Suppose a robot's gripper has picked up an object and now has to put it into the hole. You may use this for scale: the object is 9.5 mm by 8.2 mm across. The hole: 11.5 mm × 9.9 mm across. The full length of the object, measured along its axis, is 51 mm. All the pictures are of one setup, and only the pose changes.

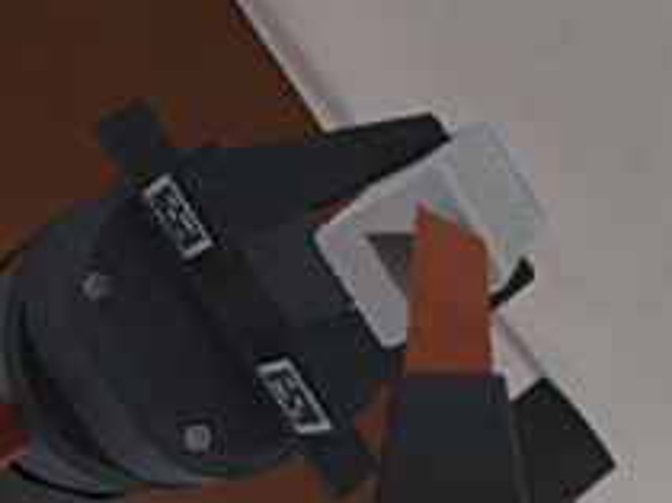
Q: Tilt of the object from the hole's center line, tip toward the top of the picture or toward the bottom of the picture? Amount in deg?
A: 10° up
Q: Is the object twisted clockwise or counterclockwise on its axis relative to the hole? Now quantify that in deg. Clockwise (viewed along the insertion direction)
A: 35° clockwise
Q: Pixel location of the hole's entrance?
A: [408, 259]
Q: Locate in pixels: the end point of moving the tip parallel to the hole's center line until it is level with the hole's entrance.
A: [446, 232]

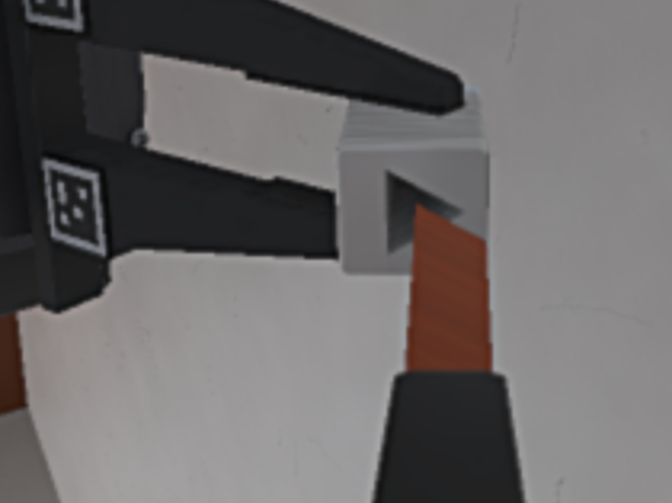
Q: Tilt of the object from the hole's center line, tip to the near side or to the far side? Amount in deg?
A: 6° to the near side
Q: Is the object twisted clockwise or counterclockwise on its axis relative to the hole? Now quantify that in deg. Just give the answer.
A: 1° clockwise
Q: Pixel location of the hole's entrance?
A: [412, 212]
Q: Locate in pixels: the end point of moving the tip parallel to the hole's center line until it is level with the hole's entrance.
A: [439, 212]
